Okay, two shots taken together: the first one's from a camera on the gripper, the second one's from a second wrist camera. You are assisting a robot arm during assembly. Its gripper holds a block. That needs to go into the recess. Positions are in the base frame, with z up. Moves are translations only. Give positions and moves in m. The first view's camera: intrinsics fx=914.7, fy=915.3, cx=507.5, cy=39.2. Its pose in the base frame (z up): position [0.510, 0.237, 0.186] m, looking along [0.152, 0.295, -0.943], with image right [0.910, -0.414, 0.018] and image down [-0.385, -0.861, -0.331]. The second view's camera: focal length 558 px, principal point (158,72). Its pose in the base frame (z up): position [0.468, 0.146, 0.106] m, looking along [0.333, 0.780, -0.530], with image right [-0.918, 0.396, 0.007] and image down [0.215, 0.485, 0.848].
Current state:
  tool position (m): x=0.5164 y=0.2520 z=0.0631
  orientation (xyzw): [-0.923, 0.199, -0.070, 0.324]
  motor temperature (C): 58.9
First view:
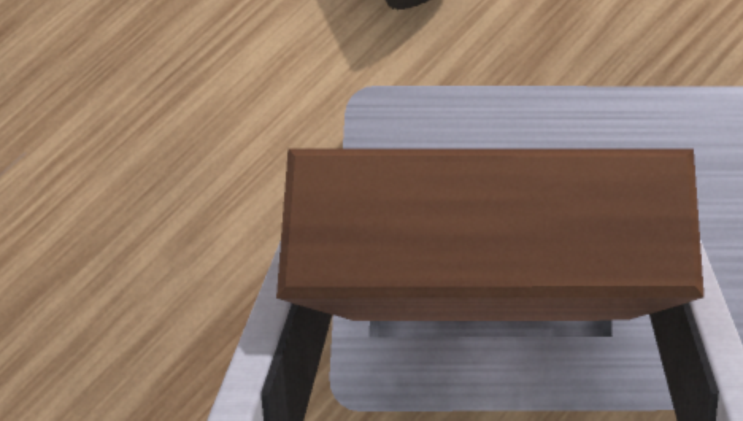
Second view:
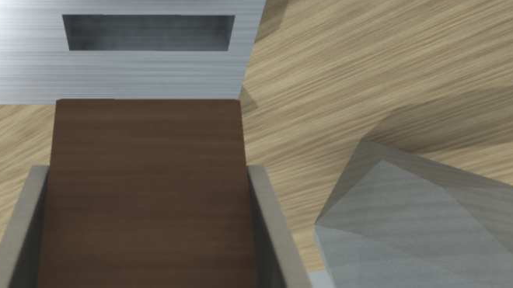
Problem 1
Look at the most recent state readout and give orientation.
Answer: [-0.923, 0.199, -0.070, 0.324]
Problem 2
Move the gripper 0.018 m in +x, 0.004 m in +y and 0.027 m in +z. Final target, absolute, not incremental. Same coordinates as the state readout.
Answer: x=0.5344 y=0.2560 z=0.0901
